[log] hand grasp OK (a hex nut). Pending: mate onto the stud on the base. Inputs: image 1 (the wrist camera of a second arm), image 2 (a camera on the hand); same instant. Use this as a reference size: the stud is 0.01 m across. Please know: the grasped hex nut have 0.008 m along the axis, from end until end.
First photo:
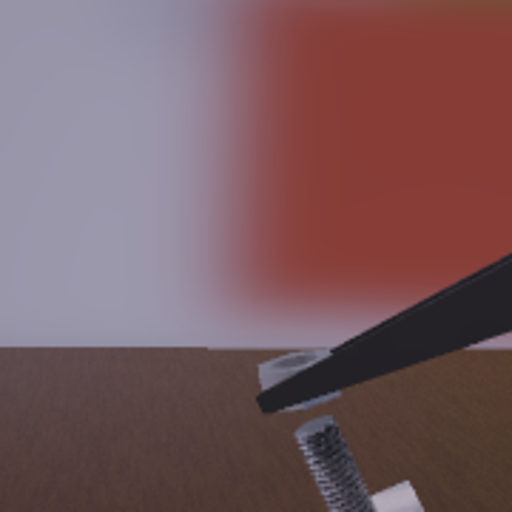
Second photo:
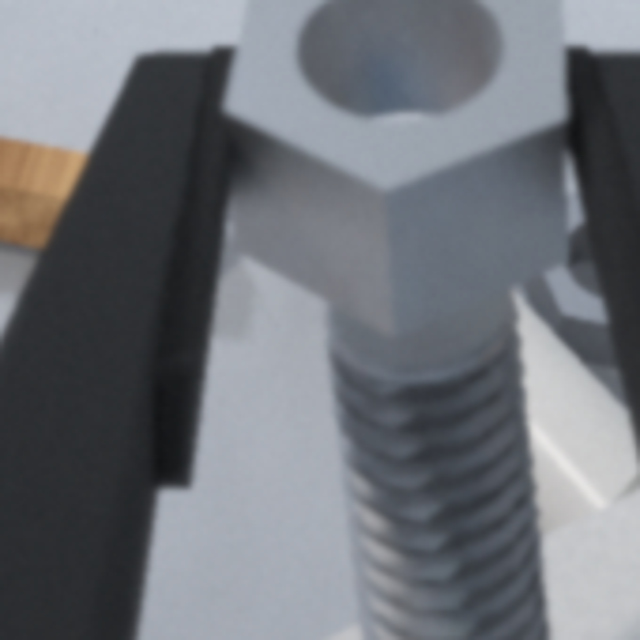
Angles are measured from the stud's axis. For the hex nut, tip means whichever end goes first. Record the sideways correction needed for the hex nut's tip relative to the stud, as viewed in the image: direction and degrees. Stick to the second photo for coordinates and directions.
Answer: Right, 3°
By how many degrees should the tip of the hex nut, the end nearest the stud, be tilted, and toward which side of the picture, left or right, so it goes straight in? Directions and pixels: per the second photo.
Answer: 3° to the right
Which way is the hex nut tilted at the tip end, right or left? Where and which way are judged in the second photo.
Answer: Left
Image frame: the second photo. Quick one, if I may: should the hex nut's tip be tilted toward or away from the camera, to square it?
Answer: Toward
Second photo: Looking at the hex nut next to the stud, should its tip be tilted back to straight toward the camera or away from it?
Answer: Its tip should be tilted back toward the camera.
